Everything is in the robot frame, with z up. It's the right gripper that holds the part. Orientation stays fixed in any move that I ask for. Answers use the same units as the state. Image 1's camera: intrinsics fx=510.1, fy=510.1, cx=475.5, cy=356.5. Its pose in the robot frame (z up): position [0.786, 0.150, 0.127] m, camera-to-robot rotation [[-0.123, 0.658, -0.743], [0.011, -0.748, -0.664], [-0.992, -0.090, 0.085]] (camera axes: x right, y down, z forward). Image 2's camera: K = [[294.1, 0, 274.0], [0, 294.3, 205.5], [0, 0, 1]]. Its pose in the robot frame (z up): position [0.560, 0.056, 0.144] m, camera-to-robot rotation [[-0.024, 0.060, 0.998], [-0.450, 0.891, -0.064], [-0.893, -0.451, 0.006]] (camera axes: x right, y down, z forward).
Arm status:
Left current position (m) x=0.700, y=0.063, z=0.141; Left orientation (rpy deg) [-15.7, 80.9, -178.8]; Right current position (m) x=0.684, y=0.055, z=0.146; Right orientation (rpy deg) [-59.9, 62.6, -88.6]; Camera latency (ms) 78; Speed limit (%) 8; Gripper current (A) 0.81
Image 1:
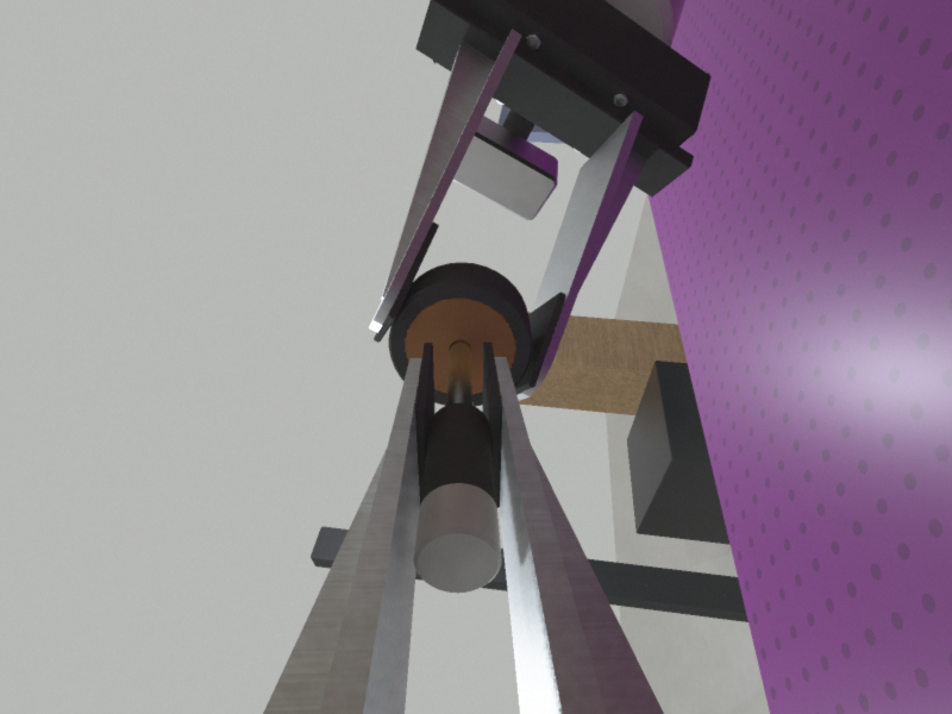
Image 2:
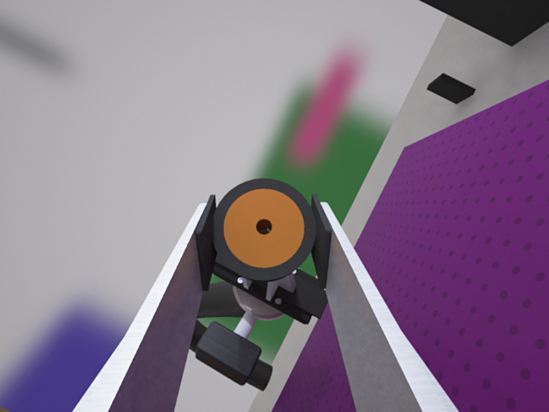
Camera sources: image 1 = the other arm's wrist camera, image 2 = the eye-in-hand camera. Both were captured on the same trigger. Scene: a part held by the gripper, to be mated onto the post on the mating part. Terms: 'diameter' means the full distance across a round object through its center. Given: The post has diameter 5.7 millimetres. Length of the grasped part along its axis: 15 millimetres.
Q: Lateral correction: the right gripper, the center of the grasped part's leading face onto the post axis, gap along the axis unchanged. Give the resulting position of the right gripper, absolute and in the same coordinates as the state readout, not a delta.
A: x=0.684, y=0.055, z=0.146
